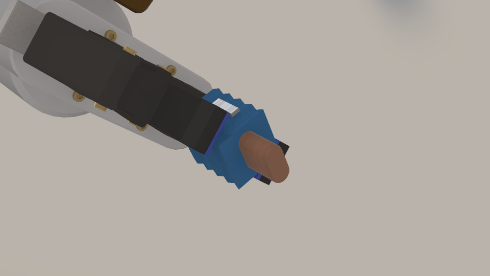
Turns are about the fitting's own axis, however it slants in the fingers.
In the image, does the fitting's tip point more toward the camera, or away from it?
toward

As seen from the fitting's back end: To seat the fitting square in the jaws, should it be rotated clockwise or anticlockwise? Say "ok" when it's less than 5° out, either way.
clockwise

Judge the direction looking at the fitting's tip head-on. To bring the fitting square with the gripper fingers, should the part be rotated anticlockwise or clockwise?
anticlockwise
